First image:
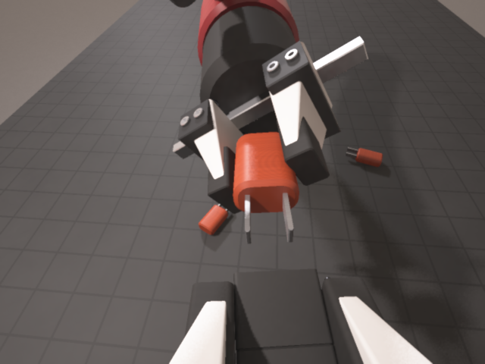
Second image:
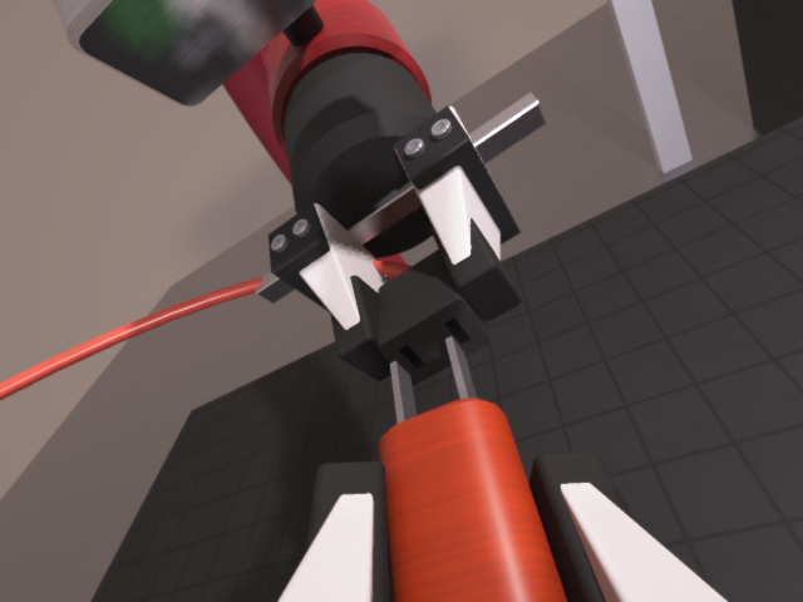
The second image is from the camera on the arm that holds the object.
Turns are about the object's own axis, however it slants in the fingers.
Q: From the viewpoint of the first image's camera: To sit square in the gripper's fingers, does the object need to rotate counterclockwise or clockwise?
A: counterclockwise
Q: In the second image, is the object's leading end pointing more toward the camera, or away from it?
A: away
